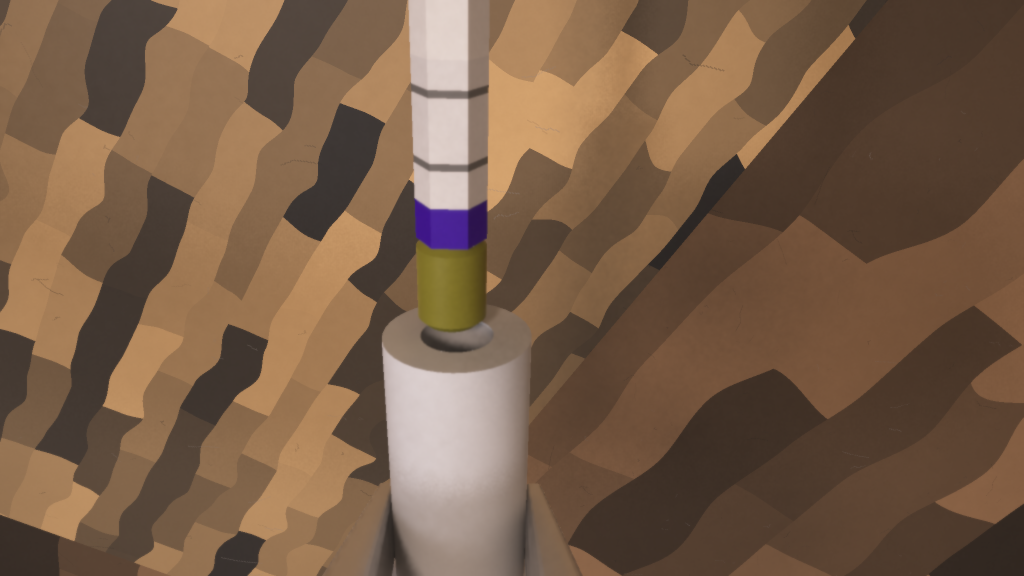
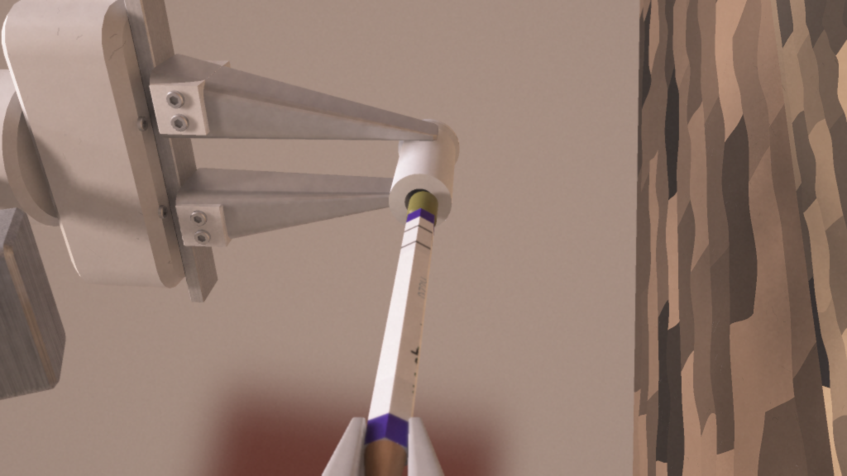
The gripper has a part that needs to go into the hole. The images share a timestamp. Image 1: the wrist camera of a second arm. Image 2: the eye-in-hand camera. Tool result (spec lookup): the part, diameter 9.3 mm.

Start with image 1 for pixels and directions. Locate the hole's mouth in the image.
(457, 334)

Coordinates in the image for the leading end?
(452, 319)

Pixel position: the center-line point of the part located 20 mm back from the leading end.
(450, 178)

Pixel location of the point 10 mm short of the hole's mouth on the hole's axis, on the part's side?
(456, 267)

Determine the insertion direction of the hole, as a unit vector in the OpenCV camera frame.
[-0.02, 0.91, 0.42]

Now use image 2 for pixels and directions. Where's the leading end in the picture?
(423, 203)

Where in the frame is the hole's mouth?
(420, 202)

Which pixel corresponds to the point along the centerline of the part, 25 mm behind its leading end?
(417, 243)

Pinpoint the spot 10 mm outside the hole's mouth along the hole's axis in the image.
(417, 217)

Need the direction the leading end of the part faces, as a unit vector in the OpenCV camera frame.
[0.07, -0.51, 0.86]

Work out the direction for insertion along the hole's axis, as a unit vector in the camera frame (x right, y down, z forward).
[0.07, -0.50, 0.86]

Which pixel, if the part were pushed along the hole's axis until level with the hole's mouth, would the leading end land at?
(424, 200)

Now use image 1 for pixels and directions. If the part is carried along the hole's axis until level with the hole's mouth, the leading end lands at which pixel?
(452, 329)

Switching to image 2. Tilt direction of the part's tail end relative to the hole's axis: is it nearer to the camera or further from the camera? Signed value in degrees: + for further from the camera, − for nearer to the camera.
0

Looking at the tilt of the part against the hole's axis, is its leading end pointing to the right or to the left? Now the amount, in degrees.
0°

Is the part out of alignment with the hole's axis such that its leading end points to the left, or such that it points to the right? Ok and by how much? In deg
0°

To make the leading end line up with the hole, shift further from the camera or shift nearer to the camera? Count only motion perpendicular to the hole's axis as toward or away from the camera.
further

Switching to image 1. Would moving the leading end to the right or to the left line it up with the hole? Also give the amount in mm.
0.6 mm right

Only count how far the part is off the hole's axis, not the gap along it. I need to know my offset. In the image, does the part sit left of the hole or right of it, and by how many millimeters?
Left of it, 0.6 mm
